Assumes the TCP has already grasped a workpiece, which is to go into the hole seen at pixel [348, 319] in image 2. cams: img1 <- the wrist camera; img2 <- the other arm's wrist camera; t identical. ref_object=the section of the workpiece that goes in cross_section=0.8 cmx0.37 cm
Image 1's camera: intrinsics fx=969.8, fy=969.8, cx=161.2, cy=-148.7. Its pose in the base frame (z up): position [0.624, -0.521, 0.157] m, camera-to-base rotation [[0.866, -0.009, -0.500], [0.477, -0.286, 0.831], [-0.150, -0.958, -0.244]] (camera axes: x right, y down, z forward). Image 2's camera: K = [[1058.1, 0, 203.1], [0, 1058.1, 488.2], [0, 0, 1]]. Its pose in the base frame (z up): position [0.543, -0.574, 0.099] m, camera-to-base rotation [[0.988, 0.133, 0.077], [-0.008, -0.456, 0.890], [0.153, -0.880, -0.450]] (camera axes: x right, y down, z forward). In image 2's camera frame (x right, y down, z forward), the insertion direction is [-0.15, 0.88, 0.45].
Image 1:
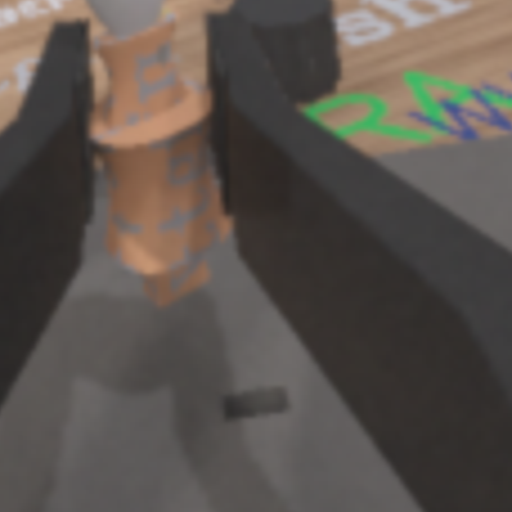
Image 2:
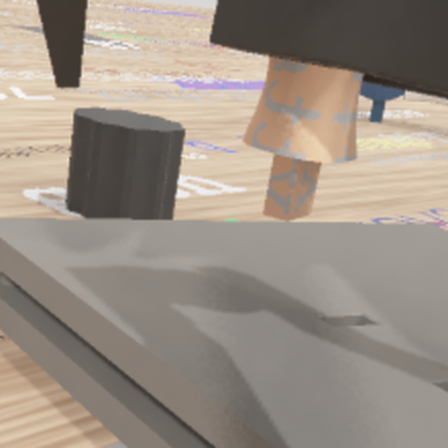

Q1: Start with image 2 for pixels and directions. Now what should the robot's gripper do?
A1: Roll the workpiece 30 degrees clockwise, as seen from its back end. Shift the workpiece 11 mm right and 1 mm towards the camera. Then slide it straight in.
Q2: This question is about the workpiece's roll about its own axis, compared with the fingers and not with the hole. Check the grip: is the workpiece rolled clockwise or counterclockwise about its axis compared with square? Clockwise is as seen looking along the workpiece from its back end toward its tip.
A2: counterclockwise
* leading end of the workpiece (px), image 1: (177, 287)
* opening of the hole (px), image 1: (254, 401)
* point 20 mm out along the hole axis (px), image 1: (234, 269)
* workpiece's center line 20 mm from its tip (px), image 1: (156, 156)
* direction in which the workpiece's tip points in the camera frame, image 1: [0.14, 0.96, 0.25]
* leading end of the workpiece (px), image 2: (286, 215)
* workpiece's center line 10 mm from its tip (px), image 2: (301, 139)
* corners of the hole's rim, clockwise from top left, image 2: (315, 315), (362, 313), (381, 323), (334, 326)
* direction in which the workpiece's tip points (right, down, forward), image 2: [-0.16, 0.88, 0.45]
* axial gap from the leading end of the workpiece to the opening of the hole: 12 mm
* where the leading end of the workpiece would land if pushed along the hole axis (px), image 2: (270, 301)
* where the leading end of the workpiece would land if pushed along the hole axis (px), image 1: (190, 363)
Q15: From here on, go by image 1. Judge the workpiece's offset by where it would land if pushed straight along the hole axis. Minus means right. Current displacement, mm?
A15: 8 mm
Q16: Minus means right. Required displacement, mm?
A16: -8 mm
